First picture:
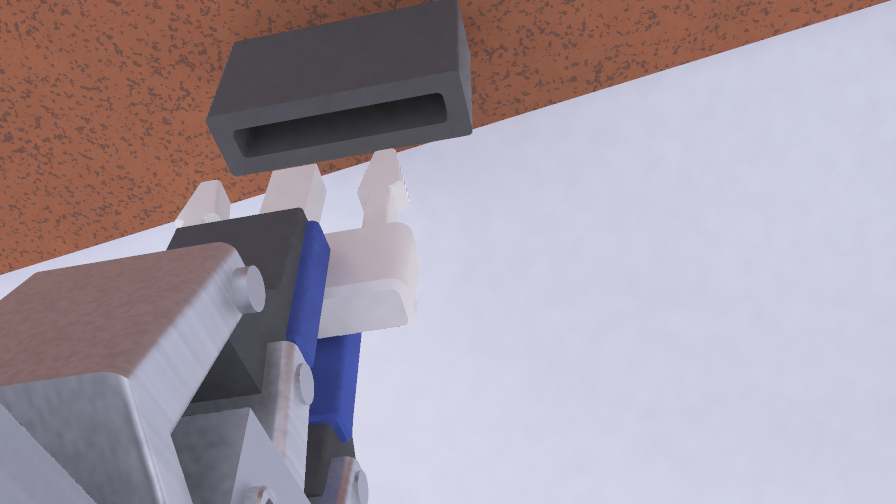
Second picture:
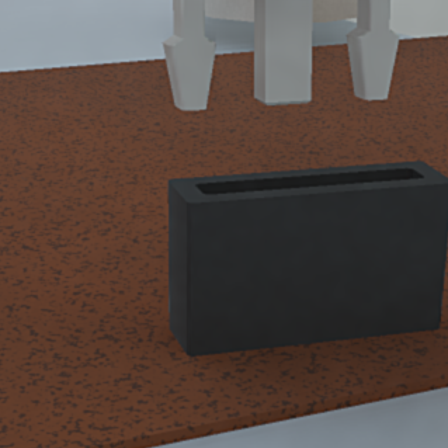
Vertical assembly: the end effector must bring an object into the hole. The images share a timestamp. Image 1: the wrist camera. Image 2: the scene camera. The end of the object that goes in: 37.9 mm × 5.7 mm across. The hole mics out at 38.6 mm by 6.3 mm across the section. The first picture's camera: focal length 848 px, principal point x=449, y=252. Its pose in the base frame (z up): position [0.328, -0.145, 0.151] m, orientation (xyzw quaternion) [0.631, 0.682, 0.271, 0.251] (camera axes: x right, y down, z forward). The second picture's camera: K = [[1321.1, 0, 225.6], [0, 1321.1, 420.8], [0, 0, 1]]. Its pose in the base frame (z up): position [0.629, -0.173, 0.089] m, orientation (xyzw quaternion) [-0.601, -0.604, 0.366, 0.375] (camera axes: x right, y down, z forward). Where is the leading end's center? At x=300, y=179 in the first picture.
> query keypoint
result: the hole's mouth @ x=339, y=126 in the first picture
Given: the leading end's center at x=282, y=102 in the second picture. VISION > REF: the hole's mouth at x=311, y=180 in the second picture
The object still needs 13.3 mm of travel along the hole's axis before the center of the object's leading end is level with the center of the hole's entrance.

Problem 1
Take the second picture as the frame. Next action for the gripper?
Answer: Tilt the object's tail end 4.3 degrees to the near side, pivoting on its leading end. Move the object 5 mm right and 2 mm to the far side. Then guide it straight in.
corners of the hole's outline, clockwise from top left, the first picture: x=230, y=130, x=441, y=91, x=449, y=121, x=244, y=158
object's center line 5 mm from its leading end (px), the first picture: x=295, y=196
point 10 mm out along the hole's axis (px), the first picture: x=334, y=160
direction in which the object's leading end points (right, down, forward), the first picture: [0.02, -0.63, 0.78]
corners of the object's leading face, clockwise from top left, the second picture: x=174, y=105, x=374, y=93, x=388, y=99, x=183, y=110
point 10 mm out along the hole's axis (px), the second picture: x=314, y=120
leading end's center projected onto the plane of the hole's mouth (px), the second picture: x=279, y=183
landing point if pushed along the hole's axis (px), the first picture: x=310, y=132
